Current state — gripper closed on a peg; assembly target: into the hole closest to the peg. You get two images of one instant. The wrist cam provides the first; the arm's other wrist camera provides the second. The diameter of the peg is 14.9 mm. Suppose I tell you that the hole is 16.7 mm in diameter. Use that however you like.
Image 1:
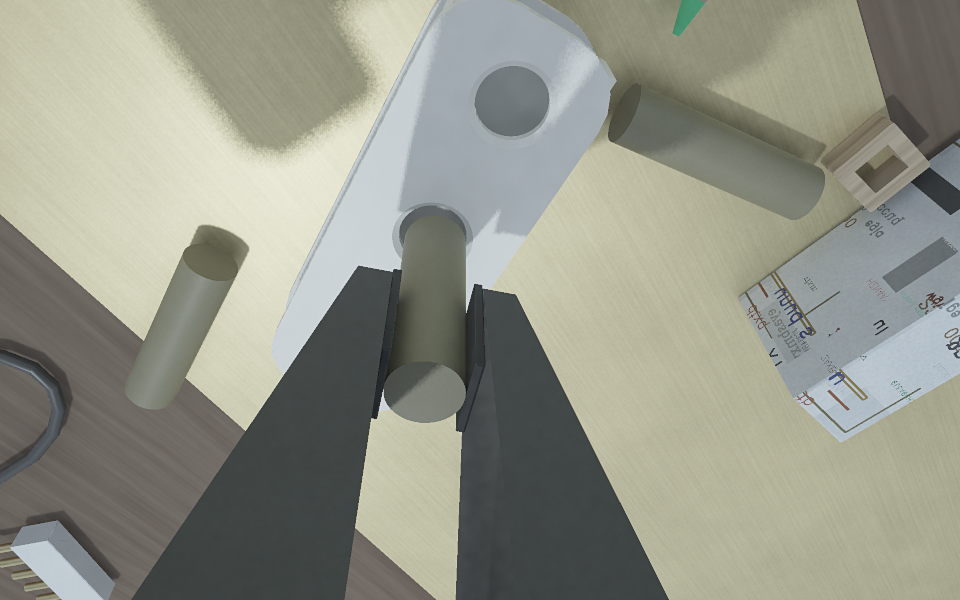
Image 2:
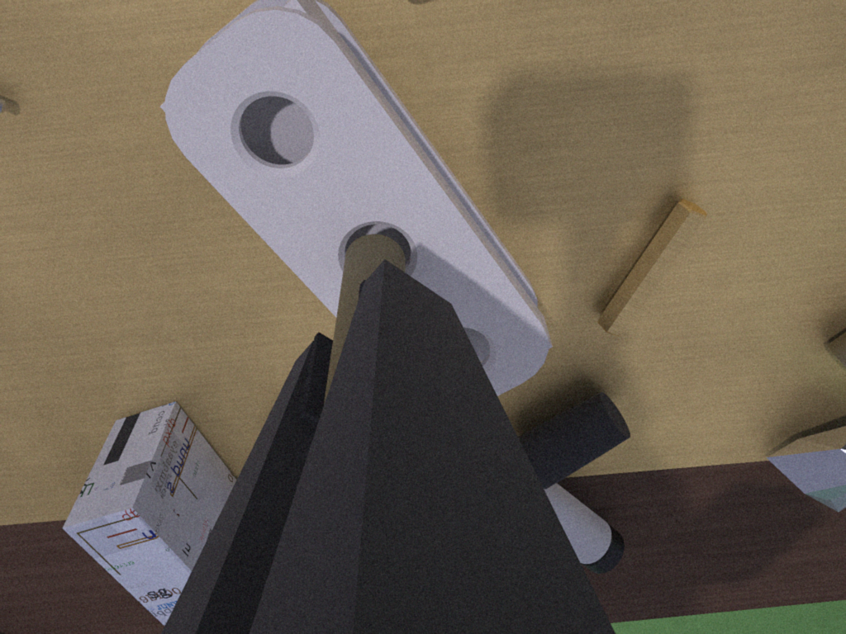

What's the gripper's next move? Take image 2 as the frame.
It's lined up and straight, so slide it straight in.
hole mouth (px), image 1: (432, 238)
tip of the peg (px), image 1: (435, 242)
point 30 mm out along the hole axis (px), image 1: (427, 309)
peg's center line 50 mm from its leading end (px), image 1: (425, 377)
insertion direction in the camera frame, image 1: [-0.02, -0.57, 0.82]
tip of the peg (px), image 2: (375, 260)
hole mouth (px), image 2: (377, 257)
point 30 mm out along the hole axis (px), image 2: (373, 326)
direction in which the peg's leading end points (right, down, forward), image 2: [-0.02, -0.57, 0.82]
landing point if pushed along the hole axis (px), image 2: (375, 258)
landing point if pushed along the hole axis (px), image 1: (435, 240)

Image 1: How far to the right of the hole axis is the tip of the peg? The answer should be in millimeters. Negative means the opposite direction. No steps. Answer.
0.7

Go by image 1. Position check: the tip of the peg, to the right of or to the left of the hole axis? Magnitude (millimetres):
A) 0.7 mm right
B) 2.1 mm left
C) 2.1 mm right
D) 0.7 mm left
A
